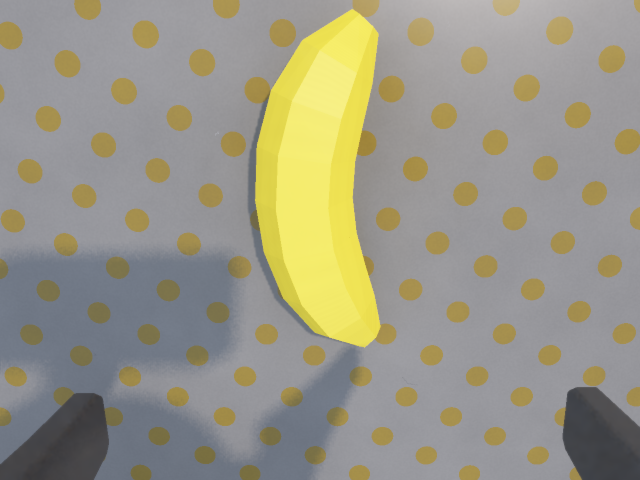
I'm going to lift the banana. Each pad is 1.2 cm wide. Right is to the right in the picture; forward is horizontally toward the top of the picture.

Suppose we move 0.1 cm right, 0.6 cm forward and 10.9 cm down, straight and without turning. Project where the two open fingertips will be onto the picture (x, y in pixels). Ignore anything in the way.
(224, 215) and (442, 211)

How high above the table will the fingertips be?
-0.6 cm

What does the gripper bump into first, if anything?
The table

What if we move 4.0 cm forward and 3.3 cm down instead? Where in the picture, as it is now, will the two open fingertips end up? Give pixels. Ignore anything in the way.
(146, 145) and (522, 137)
